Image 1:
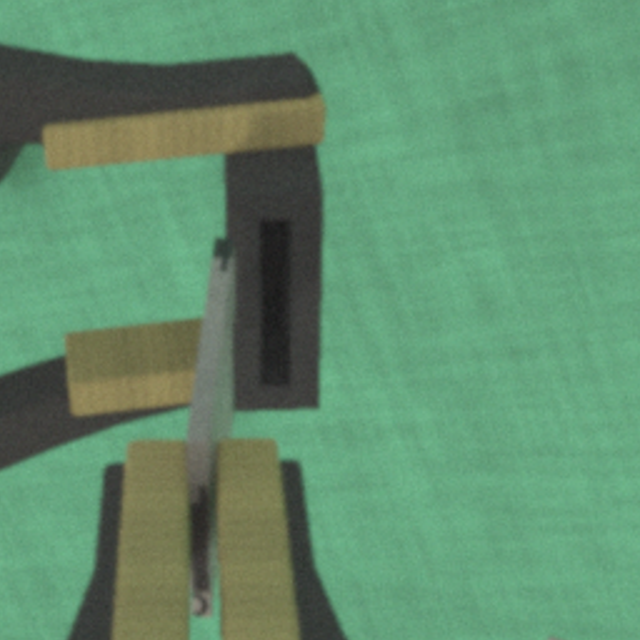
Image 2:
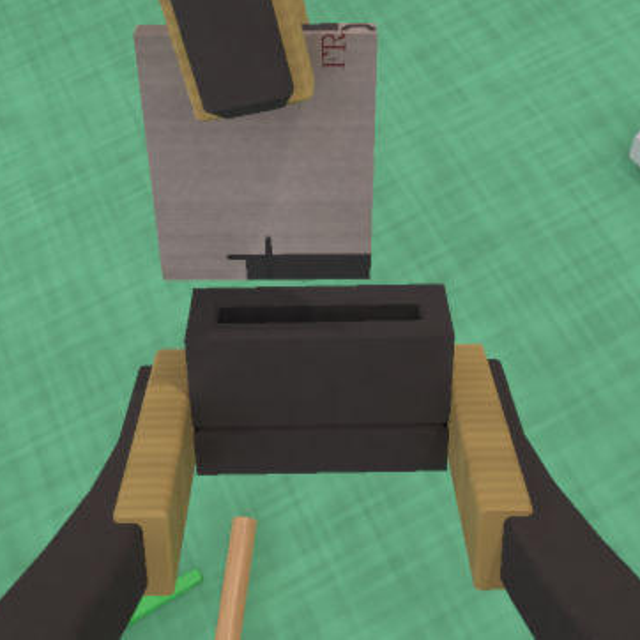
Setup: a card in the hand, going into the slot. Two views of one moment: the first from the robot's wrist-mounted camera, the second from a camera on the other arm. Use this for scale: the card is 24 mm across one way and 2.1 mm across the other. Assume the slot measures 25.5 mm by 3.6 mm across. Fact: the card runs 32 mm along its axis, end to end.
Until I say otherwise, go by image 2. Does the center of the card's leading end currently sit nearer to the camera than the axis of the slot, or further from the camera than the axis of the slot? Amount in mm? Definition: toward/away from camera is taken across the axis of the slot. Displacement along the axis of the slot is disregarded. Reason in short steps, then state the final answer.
Image 2: leading end at [267, 275], slot at [319, 311]
Image 1: leading end at [225, 322], slot at [276, 308]
Let g be the gap along the axis, d the offset away from image 2's camera, and s the offset to the right in image 2
s ≈ -6.2 mm
In image 2 it looks 4.2 mm out along the axis: 0.81 g + 0.59 d + 0.02 s = 4.2
In image 1 it looks -5.8 mm across the axis (right is positive): 1.0 d - 0.05 s = -5.8
Solving: g = 9.8 mm, d = -6.1 mm
So: Nearer, 6.1 mm

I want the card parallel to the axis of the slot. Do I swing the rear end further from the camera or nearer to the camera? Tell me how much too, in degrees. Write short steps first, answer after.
If it were straight, the card would be seen about 56° from end-on
It's seen about 50° from end-on
Its rear end leans 56 - 50 = 6° nearer to the camera, so its leading end points further from the camera
So: Further, 6°

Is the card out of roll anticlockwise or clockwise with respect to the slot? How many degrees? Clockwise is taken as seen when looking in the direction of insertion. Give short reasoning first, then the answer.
Across its leading end, its midline runs from [164, 275] to [370, 274]
Matched to the slot, that would run from [163, 276] to [370, 273]
So it's rolled about 1° clockwise
So: Clockwise, 1°

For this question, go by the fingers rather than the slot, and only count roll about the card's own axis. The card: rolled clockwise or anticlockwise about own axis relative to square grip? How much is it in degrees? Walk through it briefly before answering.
Across its leading end, its midline runs from [164, 275] to [370, 274]
Square in the fingers, that would run from [164, 275] to [370, 275]
So it's rolled about 0°
So: 0°

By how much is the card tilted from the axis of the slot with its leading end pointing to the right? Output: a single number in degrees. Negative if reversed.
0
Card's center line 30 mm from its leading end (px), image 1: [201, 518]
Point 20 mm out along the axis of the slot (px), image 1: [286, 420]
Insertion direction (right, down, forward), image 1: [-0.02, -0.54, 0.84]
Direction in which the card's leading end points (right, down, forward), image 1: [0.09, -0.54, 0.83]
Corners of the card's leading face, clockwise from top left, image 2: [165, 269], [369, 268], [370, 280], [162, 281]
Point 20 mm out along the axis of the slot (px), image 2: [316, 172]
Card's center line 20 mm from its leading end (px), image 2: [260, 130]
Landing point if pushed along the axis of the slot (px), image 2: [270, 343]
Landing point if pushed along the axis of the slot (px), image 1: [223, 270]

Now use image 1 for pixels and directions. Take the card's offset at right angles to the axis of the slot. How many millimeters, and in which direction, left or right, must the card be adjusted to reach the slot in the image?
6.0 mm, right

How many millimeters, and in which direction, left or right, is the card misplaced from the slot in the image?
6.0 mm, left
